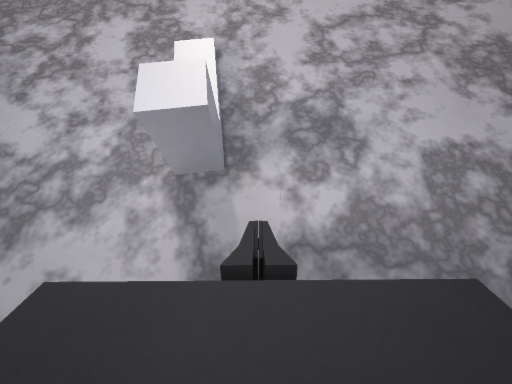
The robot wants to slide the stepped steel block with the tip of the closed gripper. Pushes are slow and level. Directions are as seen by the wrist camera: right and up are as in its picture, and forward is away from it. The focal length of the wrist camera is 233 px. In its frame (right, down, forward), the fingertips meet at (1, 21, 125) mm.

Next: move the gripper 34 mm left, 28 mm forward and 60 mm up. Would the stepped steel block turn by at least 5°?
No.

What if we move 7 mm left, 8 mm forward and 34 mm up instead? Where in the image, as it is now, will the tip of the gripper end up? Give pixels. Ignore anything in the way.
(245, 169)
